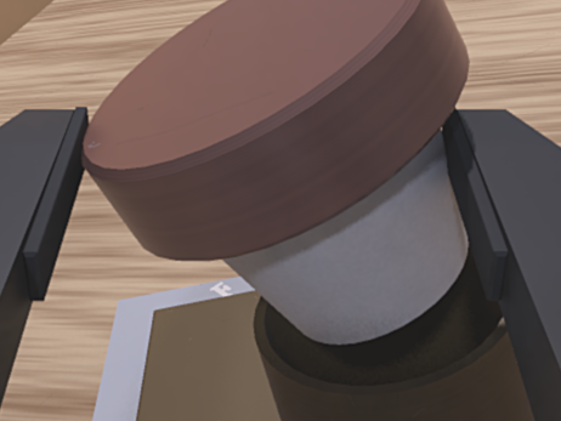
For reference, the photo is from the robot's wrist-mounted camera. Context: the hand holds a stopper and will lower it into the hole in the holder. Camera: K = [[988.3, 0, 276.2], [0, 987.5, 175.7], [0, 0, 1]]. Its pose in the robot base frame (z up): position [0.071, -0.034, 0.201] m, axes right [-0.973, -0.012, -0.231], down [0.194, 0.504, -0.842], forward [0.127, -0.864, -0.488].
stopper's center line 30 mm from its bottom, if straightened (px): (332, 76)
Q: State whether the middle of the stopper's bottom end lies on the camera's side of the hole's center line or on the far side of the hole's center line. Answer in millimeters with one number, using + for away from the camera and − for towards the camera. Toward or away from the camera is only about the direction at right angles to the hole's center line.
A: 0
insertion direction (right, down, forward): [0.23, 0.84, 0.49]
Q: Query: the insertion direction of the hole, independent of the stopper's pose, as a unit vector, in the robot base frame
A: [0.00, 0.00, -1.00]
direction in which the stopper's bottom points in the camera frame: [0.48, 0.77, 0.43]
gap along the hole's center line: 5 mm
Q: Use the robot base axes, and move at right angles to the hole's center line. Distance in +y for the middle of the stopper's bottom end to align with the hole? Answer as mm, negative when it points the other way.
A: 0
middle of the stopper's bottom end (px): (377, 273)
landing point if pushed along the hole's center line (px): (383, 299)
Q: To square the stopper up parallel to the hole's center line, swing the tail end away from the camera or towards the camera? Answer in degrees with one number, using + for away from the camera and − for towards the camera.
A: -2
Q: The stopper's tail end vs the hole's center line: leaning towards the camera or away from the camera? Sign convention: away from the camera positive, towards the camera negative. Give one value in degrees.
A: 2
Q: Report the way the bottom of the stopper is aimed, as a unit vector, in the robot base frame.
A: [-0.26, 0.01, -0.96]
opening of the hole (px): (383, 298)
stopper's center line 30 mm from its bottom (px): (271, 95)
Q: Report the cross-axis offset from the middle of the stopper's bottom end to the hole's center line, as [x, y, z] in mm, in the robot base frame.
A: [0.0, -0.2, 0.0]
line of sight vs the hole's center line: 52°
